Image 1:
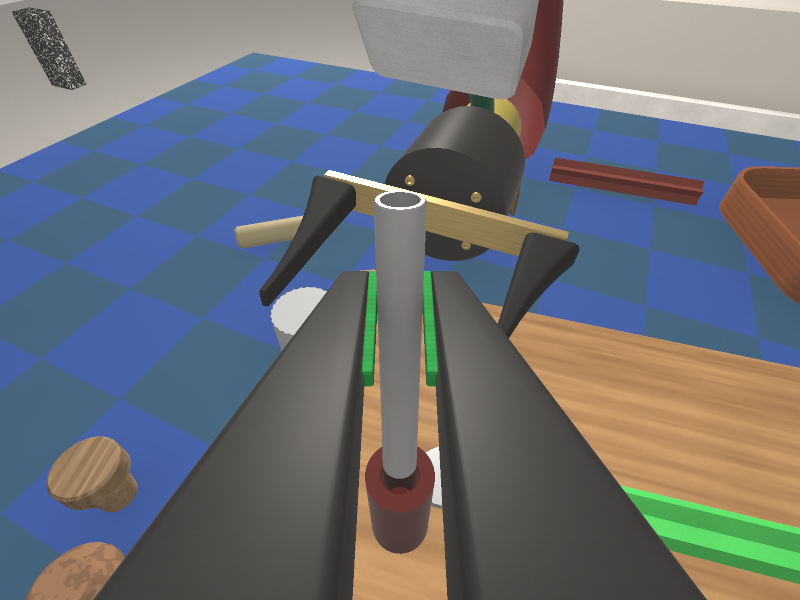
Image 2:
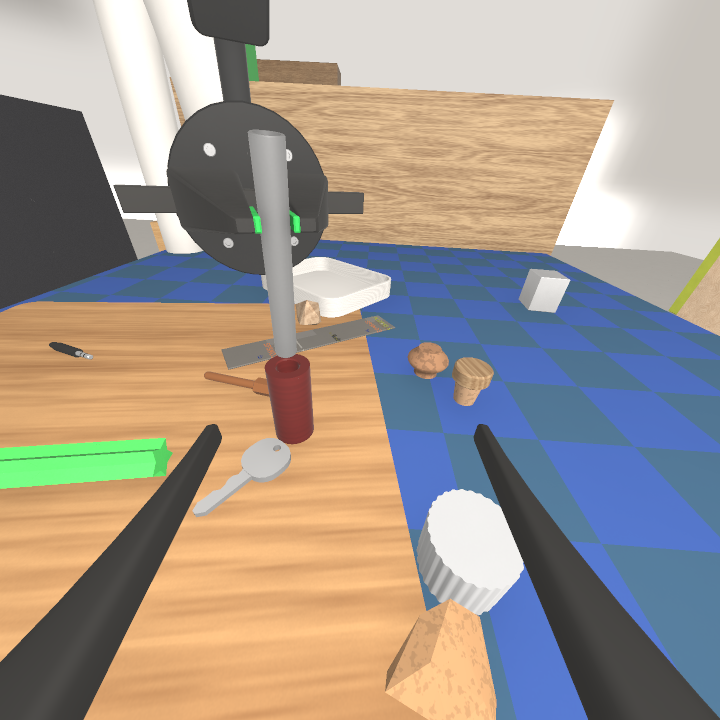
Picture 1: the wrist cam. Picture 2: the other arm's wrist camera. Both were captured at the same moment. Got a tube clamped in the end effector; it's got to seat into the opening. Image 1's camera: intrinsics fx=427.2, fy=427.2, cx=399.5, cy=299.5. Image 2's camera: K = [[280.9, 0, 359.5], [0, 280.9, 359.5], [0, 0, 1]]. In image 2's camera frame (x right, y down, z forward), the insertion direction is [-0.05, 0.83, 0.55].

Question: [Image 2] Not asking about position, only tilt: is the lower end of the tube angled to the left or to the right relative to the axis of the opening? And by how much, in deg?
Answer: Left, 1 deg
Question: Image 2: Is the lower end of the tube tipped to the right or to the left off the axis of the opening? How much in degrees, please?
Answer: Left, 1 deg
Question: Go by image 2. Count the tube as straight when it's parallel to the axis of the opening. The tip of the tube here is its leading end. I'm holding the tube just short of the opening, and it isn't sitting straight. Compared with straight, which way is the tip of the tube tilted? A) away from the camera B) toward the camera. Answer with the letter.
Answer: A
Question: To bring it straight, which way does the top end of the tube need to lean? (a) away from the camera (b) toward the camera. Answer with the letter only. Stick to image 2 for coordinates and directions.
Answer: a
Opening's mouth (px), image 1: (400, 474)
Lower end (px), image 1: (399, 463)
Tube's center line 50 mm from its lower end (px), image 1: (399, 325)
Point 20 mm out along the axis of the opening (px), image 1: (400, 444)
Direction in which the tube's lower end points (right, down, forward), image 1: [0.00, 0.82, 0.57]
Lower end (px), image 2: (286, 350)
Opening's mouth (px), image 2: (287, 365)
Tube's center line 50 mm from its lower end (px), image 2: (276, 241)
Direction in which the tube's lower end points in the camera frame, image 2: [-0.12, 0.71, 0.69]
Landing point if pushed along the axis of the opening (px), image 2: (287, 365)
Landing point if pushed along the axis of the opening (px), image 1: (399, 474)
